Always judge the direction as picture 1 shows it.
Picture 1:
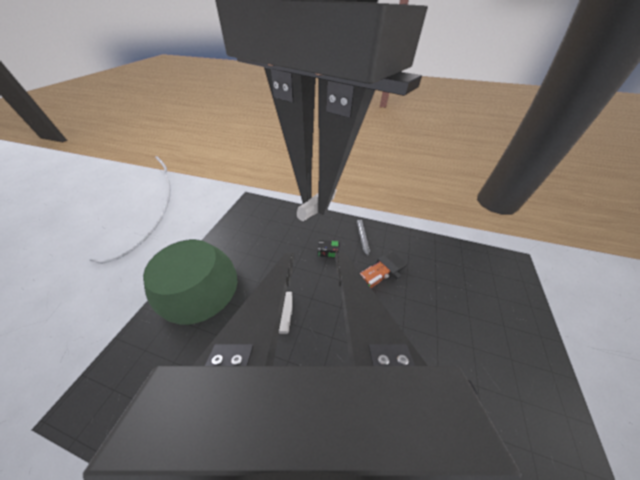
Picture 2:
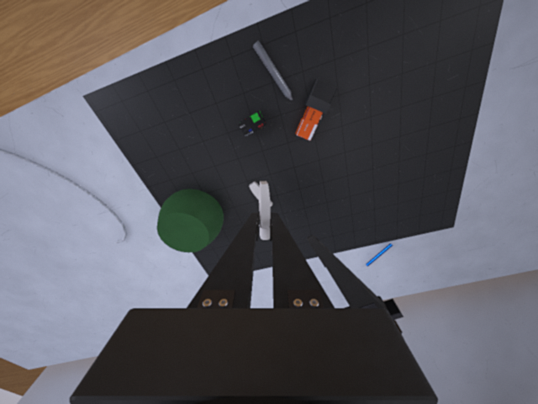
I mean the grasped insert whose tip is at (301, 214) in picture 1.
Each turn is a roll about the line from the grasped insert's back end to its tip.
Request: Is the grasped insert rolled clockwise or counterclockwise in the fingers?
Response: Clockwise

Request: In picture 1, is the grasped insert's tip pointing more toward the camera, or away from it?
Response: Toward
